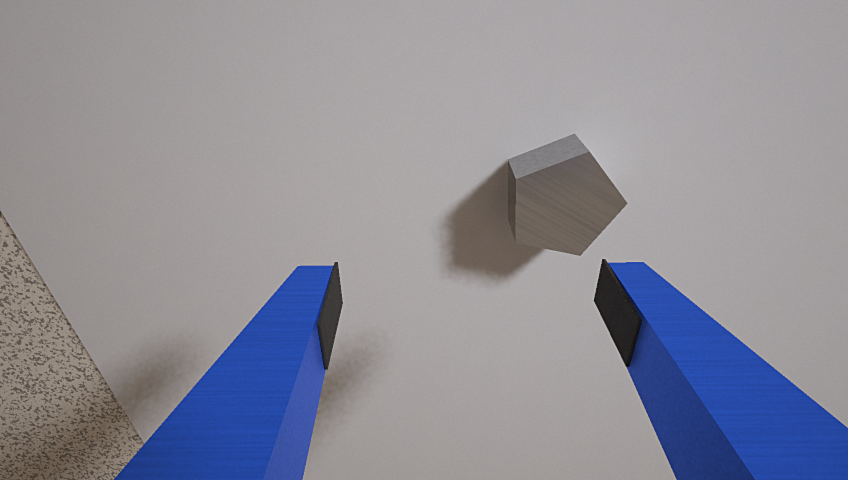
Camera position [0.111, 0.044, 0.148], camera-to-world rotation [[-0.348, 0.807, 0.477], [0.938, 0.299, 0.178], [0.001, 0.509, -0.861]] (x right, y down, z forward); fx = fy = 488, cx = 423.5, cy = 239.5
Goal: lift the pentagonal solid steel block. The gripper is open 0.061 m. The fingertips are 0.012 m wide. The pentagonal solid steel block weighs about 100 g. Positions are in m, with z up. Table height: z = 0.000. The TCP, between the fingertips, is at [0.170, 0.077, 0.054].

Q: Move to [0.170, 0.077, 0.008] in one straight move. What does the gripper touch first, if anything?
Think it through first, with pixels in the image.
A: Path of the gripper's tip: [468, 281] to [457, 197]
Height above the table: 0.054 m to 0.008 m
After 0.038 m, a finger hits the pentagonal solid steel block at [557, 224].
Answer: The pentagonal solid steel block
